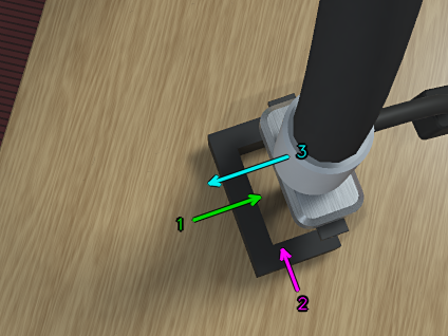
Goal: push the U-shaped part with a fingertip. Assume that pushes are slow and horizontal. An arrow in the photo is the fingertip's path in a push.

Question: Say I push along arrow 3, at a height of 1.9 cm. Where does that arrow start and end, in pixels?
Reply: From (287, 156) to (209, 183)

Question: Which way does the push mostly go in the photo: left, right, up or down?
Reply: left

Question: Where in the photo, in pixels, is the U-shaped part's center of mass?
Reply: (261, 196)

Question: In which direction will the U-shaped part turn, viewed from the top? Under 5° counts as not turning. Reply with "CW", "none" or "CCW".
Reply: CCW
